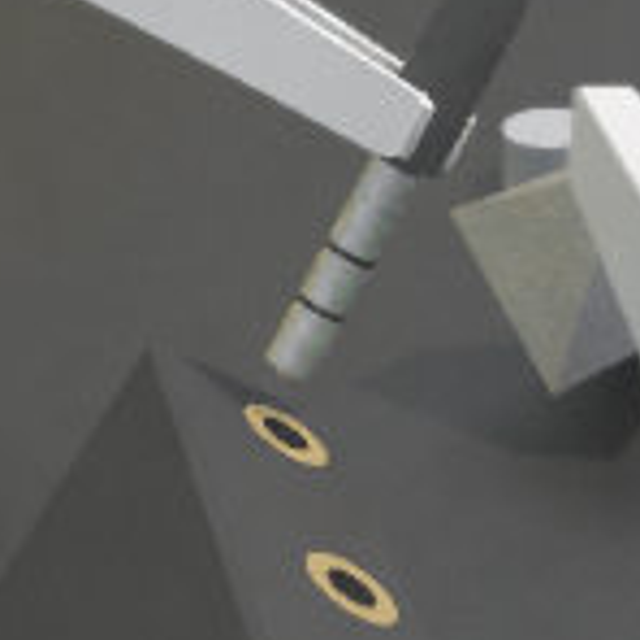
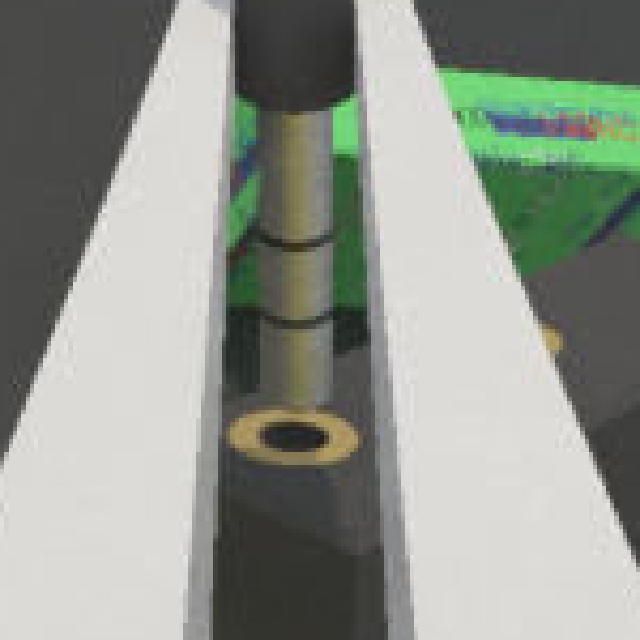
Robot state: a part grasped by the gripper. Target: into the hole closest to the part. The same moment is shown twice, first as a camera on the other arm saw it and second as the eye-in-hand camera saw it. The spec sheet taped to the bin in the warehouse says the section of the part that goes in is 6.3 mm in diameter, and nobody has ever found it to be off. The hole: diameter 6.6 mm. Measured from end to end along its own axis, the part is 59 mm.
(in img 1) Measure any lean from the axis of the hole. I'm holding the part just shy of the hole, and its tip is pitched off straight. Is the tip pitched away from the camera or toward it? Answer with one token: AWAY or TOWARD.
TOWARD
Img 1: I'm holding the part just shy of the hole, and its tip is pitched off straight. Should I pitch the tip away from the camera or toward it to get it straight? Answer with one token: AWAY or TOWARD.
AWAY
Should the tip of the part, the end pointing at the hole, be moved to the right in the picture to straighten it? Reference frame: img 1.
No
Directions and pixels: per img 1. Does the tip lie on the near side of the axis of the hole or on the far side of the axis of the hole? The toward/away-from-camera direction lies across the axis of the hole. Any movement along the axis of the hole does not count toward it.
Far side
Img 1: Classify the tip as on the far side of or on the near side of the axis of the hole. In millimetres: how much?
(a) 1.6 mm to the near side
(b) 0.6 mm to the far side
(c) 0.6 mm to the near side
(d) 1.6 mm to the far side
d
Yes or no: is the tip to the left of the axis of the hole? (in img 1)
Yes
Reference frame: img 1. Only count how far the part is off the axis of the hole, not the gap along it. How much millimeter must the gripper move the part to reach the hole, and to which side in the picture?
4.1 mm to the right
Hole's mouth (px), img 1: [285, 434]
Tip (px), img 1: [285, 373]
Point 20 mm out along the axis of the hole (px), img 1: [373, 302]
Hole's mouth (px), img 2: [293, 437]
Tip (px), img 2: [297, 400]
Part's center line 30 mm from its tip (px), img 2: [295, 87]
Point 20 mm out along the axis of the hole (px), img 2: [304, 232]
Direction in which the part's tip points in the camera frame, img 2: [0.00, 0.94, 0.35]
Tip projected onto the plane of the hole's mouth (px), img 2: [294, 458]
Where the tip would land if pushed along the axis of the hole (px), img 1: [260, 411]
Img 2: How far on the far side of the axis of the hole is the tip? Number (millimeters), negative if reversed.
-4.4
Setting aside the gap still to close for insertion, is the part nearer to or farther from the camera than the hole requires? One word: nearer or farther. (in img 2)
nearer
